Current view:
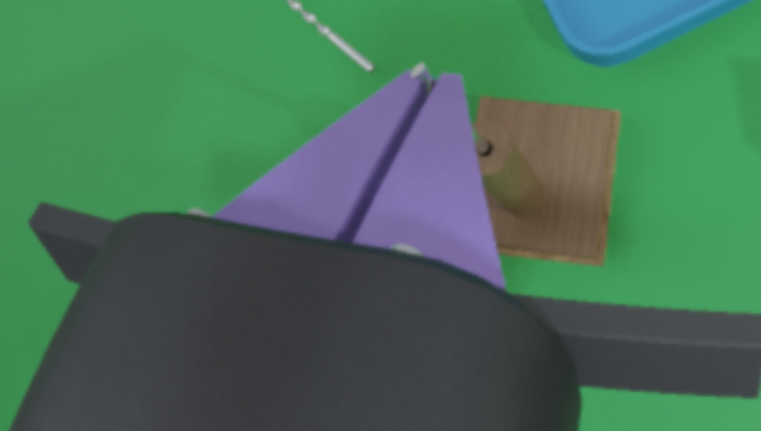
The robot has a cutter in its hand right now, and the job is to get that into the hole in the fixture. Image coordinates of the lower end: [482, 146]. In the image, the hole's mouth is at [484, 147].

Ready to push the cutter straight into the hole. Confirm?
Yes. It's lined up and straight, so slide it straight in.
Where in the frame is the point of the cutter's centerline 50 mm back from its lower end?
[419, 72]
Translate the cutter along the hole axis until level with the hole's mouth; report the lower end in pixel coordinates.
[483, 148]
